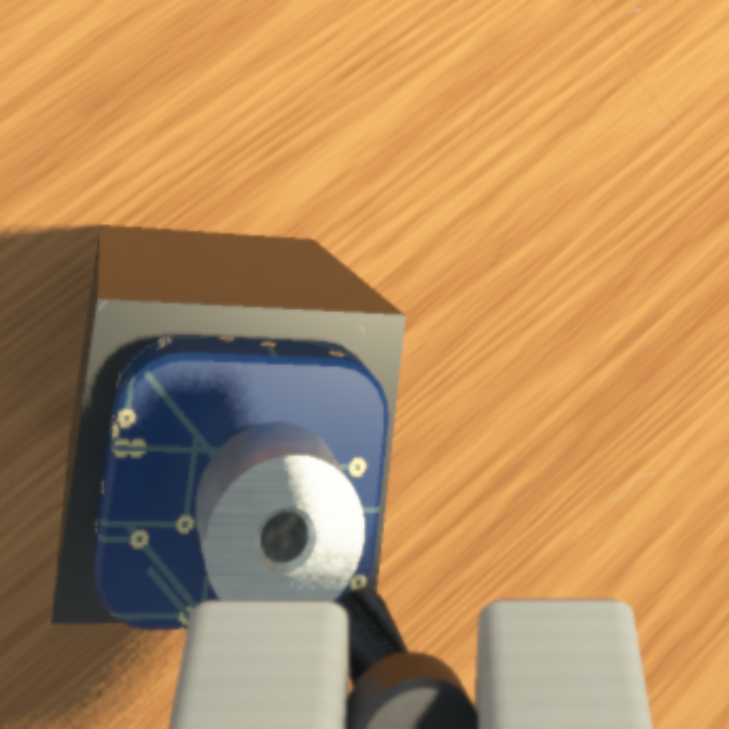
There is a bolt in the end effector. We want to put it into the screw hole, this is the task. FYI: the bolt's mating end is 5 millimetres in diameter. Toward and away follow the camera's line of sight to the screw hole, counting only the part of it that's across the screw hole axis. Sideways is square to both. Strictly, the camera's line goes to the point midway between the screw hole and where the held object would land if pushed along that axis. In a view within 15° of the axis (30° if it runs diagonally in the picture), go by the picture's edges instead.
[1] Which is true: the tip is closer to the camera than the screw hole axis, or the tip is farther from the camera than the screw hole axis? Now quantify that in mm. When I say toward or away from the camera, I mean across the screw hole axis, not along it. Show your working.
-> Tip at (358,617), screw hole at (285,539)
Gap along the axis ≈ 35.5 mm
Pushed straight in, it lands at (294,478)
Its miss has a component of 49.2 px closer to the camera
Scale that way ≈ 8.84 px/mm
Offset = 49.2 / 8.84 = 5.6 mm
Answer: Closer, 5.6 mm
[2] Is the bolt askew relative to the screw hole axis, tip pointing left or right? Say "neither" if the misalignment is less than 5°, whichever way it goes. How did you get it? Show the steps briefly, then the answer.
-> Tip at (358,617)
10 mm back along its center line: (382,672)
If it were straight, that would be at (385,674)
The difference has a component of 1.7 px left
At about 13.76 px/mm, that's 1.7 / 13.76 = 0.1 mm
Its tail end leans asin(0.1 / 10) = 1° that way, so its tip points right
Answer: neither
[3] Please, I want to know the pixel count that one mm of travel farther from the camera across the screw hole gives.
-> 8.9
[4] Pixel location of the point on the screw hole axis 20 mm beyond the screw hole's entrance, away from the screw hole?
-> (315,618)
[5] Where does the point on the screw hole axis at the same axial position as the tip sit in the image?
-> (346,700)
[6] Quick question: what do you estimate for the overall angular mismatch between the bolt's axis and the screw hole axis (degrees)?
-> 2°
